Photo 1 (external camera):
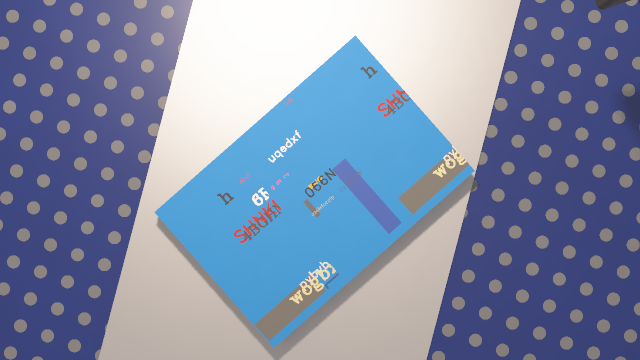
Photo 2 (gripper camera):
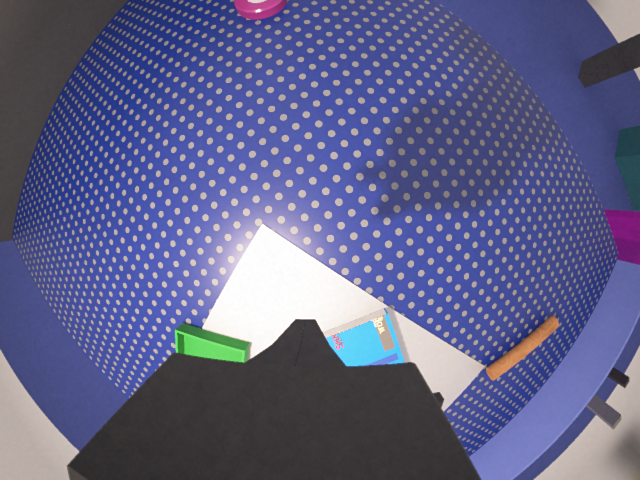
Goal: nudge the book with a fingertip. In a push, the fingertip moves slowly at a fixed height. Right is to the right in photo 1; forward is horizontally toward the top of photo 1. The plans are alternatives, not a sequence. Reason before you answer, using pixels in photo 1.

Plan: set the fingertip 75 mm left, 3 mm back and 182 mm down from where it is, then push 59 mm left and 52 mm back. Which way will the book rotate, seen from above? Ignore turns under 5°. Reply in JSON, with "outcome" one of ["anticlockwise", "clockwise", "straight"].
Center of mass: [314, 191]
Path: [412, 22] to [336, 88]
Looking along the push, its line passes 49 mm right of the center of mass.
Pushing on the right turns it counterclockwise.
Answer: {"outcome": "anticlockwise"}

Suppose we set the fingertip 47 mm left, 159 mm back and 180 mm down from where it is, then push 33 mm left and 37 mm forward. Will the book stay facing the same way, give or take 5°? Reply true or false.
Center of mass: [314, 191]
Path: [448, 222] to [406, 174]
Looking along the push, its line passes 62 mm right of the center of mass.
Pushing on the right turns it counterclockwise.
Answer: false

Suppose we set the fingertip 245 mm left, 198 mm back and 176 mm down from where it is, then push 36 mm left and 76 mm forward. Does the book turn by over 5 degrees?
Center of mass: [314, 191]
Path: [194, 272] to [148, 174]
Looking along the push, its line passes 111 mm left of the center of mass.
Pushing on the left turns it clockwise.
Answer: Yes.

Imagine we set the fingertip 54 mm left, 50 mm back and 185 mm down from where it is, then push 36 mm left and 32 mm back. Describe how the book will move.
Center of mass: [314, 191]
Path: [439, 83] to [393, 123]
Looking along the push, its line passes 1 mm left of the center of mass.
That leaves almost no lever to turn it.
Answer: It slides along with almost no turn.

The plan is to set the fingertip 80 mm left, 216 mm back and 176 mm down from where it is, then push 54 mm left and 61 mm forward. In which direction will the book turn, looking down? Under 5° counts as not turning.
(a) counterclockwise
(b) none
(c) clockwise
Center of mass: [314, 191]
Path: [407, 296] to [337, 217]
The line of the push goes through the center of mass.
That leaves almost no lever to turn it.
Answer: b
